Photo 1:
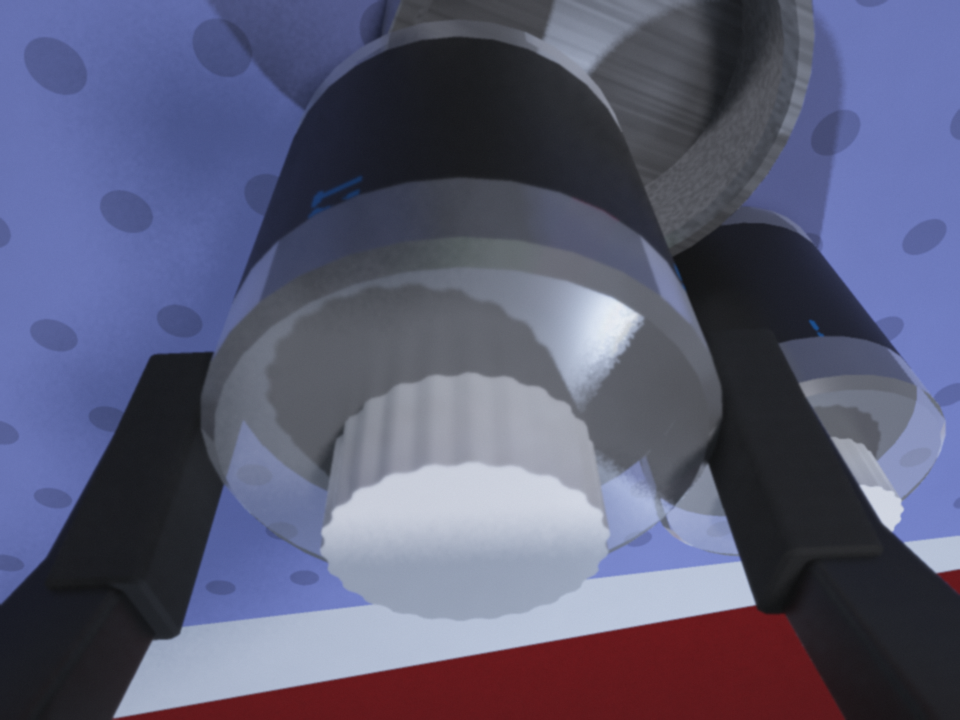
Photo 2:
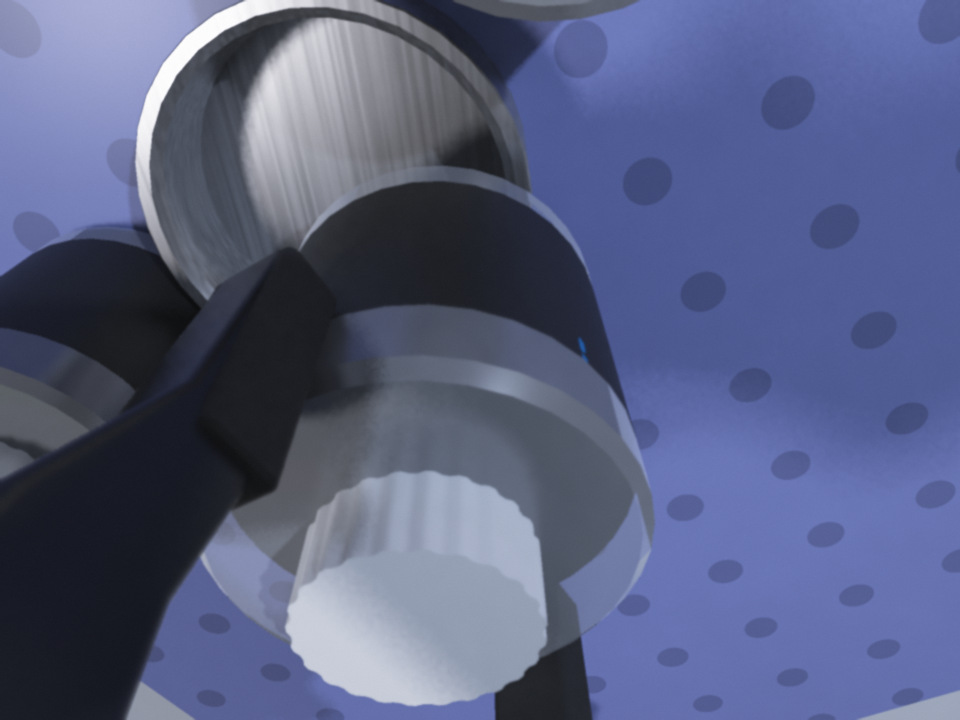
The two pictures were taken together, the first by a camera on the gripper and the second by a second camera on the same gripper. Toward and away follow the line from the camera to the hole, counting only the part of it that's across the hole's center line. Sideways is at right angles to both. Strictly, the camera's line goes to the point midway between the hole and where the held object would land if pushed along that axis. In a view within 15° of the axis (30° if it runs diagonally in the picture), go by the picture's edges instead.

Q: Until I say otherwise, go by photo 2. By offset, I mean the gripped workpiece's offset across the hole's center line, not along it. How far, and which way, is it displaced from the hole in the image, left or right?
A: 27.2 mm right
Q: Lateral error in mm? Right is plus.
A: 27.2 mm
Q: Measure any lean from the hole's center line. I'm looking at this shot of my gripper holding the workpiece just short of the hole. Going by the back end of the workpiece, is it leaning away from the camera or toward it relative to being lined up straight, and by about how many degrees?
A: Away from the camera, 2°
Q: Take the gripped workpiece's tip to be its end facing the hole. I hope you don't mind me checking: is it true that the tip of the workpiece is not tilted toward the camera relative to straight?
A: No
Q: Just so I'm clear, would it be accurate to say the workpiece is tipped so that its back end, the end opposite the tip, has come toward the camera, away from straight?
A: No
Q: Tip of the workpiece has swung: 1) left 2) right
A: 1
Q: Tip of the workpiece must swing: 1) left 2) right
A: 2
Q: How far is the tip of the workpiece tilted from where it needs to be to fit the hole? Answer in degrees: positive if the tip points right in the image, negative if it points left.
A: -2°
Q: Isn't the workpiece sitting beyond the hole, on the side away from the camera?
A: Yes
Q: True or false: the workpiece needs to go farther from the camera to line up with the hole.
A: False
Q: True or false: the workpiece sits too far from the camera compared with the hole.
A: True
